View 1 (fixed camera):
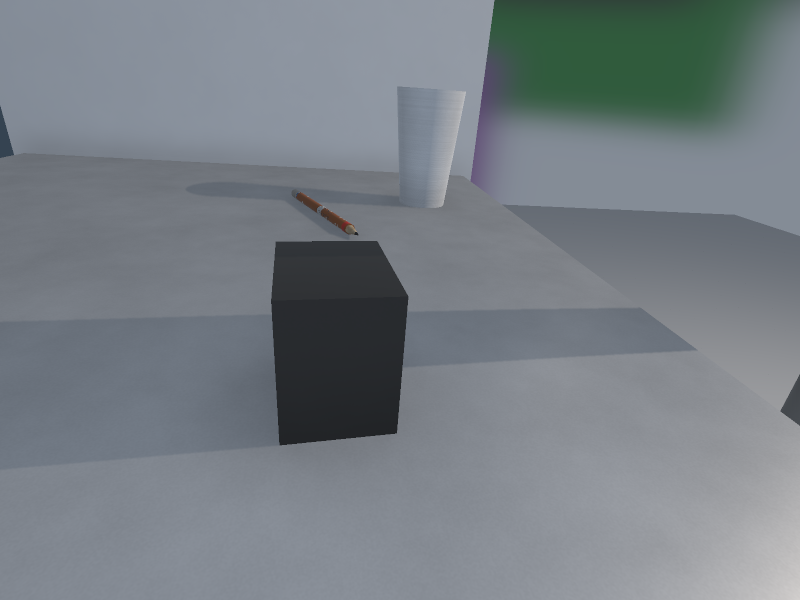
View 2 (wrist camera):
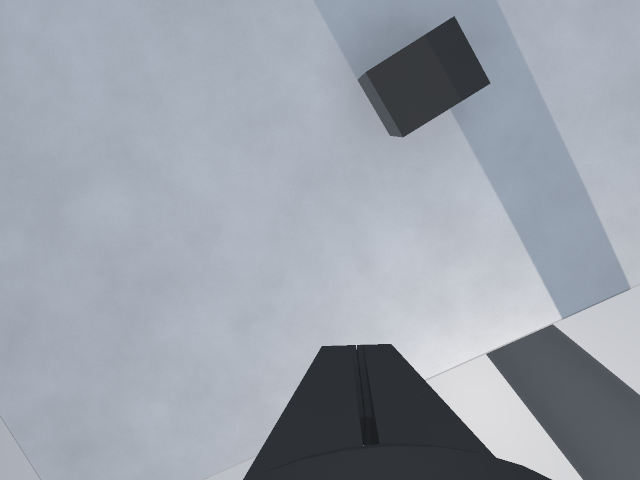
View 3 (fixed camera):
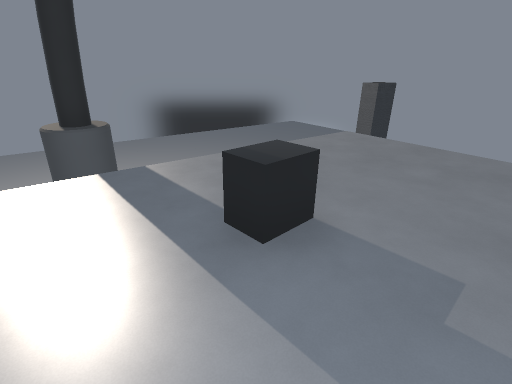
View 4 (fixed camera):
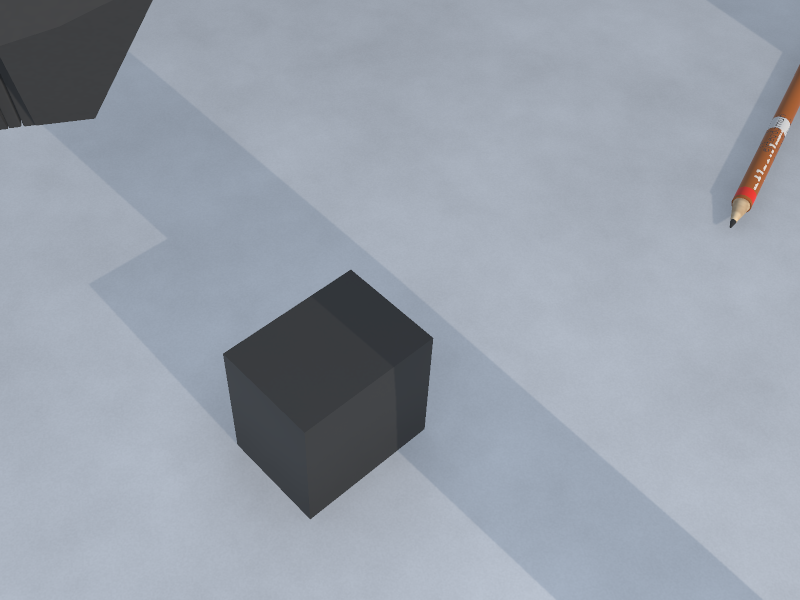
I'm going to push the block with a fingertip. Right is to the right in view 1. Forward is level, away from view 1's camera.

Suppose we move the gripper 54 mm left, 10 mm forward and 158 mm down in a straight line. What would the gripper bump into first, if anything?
Nothing
